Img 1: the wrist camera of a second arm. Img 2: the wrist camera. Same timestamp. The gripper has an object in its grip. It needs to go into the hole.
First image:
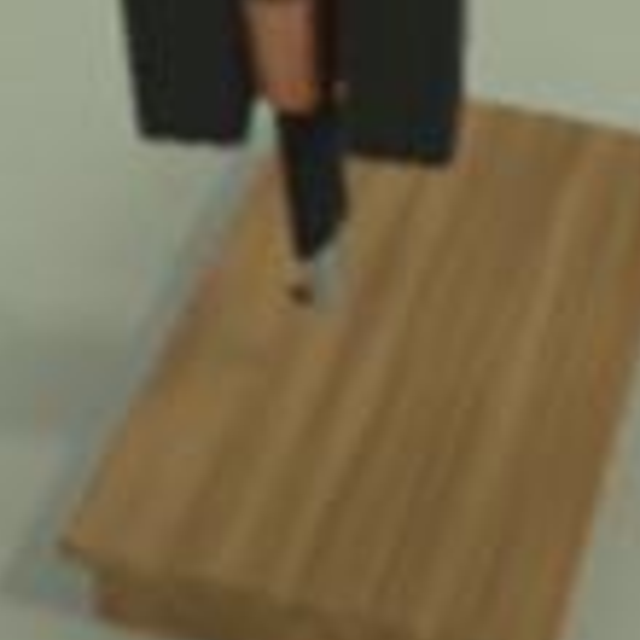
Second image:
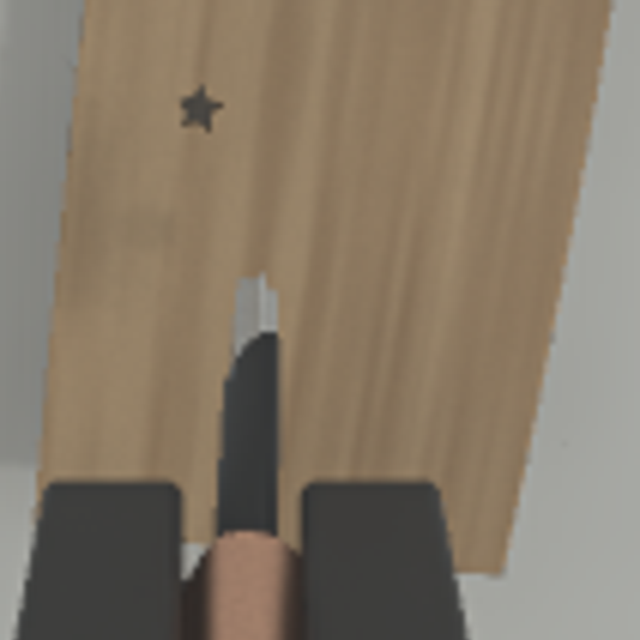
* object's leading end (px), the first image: (330, 297)
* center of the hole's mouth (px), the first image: (302, 293)
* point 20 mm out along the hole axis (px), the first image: (306, 165)
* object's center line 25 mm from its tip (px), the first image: (314, 170)
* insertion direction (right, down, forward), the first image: [0.00, 0.64, 0.77]
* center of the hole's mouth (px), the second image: (198, 109)
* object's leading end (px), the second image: (254, 289)
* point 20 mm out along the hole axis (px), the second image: (198, 137)
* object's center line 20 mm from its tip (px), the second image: (249, 410)
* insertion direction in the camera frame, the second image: [-0.03, -0.36, 0.93]
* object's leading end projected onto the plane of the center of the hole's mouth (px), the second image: (250, 258)
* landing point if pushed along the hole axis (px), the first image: (326, 384)
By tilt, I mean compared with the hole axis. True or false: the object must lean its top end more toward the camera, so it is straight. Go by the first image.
False
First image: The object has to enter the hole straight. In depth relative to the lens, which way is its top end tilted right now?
Toward the lens
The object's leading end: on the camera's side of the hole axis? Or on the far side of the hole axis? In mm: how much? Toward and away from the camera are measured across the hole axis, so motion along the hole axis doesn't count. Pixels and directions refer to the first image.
17 mm to the camera's side
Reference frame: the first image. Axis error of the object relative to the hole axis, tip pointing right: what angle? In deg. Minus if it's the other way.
5
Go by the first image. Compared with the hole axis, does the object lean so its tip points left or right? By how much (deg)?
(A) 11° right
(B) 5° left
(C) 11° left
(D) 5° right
D
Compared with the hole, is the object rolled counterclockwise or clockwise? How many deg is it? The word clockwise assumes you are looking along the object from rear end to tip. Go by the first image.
Unclear from this view: probably between 34° clockwise and 2° counterclockwise. A closer look or another angle would help.
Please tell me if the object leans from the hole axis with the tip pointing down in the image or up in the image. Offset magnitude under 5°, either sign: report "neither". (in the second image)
up
